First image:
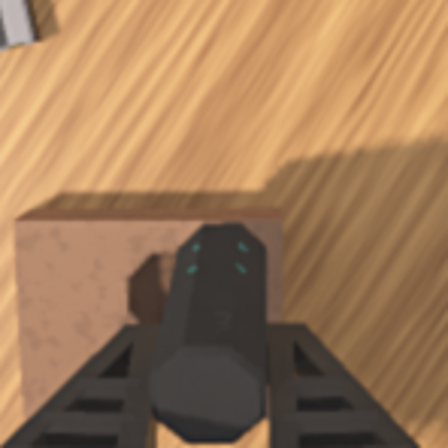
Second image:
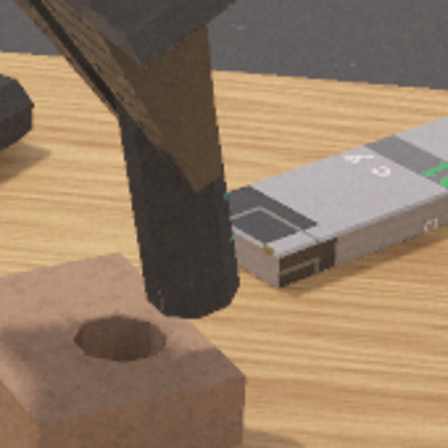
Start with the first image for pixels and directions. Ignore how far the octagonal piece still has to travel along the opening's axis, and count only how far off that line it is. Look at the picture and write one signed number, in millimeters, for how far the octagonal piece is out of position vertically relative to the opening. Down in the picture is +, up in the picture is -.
-8 mm
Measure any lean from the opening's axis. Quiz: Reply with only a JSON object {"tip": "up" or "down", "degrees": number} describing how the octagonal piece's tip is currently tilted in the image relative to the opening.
{"tip": "up", "degrees": 11}
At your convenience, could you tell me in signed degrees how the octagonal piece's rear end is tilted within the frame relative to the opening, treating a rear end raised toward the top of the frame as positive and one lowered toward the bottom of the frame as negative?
-11°
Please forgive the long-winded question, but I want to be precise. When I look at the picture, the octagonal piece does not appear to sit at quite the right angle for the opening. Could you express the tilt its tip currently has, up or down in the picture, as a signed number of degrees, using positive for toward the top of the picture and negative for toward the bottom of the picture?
+11°
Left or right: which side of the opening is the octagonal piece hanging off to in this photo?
right
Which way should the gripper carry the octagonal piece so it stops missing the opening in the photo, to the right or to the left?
It should carry it to the left.
